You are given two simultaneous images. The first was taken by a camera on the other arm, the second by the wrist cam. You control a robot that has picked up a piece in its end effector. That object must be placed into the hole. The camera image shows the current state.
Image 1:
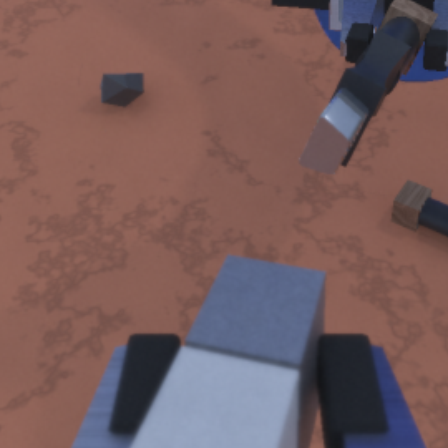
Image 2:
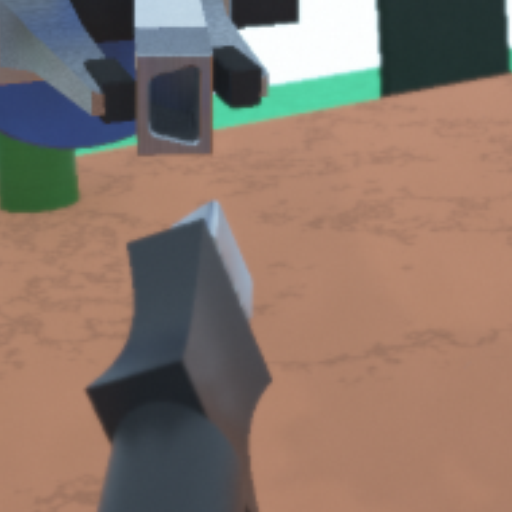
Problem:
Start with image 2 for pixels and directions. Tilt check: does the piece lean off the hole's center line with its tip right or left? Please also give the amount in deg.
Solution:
right, 7 deg
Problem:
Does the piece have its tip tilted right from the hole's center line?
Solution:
yes
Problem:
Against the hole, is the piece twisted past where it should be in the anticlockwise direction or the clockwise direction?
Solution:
anticlockwise
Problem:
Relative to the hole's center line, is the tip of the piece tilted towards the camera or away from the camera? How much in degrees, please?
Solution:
away, 1 deg
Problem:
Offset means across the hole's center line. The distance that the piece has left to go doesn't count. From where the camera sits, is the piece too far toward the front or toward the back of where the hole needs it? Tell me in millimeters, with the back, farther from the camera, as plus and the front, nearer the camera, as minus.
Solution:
+1.3 mm
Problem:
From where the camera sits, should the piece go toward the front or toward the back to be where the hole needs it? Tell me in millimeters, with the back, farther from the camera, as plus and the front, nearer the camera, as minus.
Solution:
-1.3 mm
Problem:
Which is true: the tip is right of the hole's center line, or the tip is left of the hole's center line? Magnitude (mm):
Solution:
right, 2.2 mm
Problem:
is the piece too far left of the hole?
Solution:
no
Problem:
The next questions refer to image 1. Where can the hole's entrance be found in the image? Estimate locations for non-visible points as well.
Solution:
(276, 321)
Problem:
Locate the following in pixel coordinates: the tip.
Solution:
(325, 149)
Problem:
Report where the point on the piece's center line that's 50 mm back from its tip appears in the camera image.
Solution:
(380, 66)
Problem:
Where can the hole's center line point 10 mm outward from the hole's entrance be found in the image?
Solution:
(292, 275)
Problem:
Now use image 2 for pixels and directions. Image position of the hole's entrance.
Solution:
(174, 105)
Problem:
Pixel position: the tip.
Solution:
(208, 251)
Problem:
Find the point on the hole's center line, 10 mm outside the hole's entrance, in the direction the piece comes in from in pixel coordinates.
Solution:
(176, 126)
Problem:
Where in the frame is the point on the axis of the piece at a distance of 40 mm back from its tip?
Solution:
(183, 440)
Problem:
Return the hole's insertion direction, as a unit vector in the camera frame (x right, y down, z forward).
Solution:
[-0.01, -0.28, 0.96]
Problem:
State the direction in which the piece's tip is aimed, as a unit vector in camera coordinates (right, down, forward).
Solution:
[0.12, -0.27, 0.95]
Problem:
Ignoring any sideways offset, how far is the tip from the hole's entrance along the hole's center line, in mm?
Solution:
52.1 mm
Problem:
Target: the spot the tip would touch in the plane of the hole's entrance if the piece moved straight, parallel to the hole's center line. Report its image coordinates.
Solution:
(188, 111)
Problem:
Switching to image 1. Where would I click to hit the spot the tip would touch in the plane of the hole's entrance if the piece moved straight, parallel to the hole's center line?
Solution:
(259, 324)
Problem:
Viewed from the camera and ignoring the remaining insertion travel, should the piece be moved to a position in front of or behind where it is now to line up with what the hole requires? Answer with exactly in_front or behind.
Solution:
in_front
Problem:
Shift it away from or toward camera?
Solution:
Toward
